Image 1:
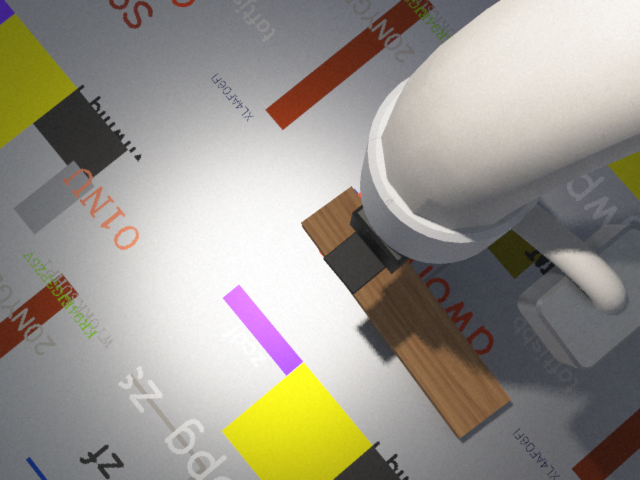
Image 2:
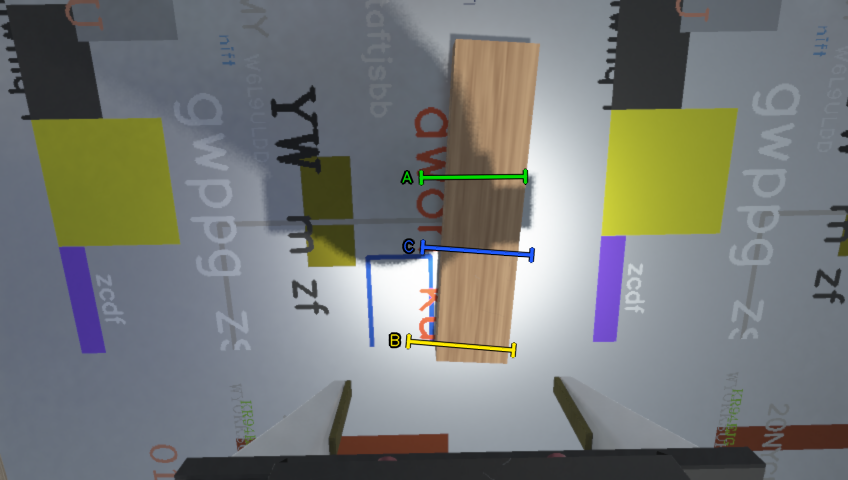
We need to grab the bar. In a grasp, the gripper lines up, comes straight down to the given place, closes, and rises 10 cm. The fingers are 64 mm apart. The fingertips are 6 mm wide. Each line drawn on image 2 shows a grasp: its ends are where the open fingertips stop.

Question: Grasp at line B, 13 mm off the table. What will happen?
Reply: It's held firmly, and lifts cleanly.
